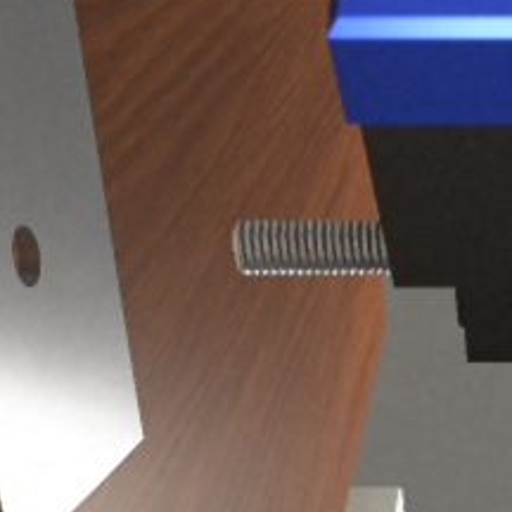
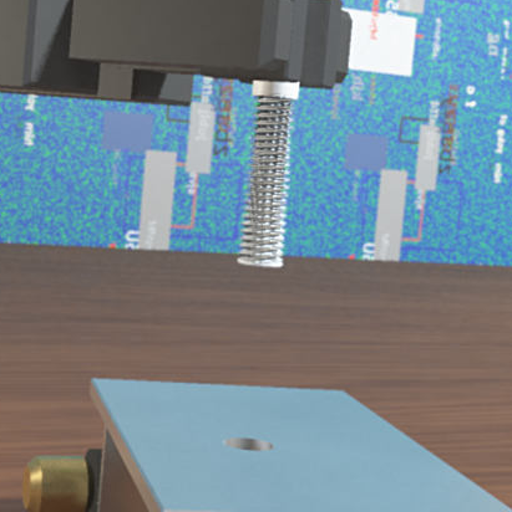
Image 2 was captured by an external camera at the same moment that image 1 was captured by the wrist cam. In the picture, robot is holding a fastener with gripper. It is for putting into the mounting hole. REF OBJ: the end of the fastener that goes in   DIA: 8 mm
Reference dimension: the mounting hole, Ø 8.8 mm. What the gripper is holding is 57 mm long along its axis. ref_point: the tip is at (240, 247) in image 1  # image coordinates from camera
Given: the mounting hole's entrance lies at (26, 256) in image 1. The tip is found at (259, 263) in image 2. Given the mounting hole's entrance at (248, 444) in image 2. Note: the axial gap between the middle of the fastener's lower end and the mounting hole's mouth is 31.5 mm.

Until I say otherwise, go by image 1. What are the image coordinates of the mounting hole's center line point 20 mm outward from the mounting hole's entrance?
(163, 256)

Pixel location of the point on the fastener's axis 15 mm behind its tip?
(343, 247)

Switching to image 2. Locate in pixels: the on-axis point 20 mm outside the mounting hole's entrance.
(259, 330)

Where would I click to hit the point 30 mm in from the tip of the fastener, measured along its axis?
(275, 91)

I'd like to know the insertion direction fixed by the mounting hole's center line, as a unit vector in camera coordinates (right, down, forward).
[-0.09, 0.99, 0.05]

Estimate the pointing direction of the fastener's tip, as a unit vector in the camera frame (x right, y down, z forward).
[-0.09, 0.99, 0.05]

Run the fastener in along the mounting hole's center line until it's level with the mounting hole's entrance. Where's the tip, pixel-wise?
(243, 442)

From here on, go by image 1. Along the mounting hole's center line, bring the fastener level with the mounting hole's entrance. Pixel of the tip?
(23, 247)

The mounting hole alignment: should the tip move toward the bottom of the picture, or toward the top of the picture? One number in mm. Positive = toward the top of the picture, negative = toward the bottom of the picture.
-1.3

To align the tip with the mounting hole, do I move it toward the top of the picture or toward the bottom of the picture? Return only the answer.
Down

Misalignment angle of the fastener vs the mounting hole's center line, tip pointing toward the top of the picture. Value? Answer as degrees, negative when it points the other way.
0

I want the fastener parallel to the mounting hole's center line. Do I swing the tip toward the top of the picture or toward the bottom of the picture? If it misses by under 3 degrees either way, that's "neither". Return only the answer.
neither

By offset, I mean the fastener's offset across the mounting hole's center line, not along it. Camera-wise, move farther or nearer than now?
Farther

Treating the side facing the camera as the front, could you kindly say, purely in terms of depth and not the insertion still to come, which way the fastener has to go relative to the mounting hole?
Toward the back

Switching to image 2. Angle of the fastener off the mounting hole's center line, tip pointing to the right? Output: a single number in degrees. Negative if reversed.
0
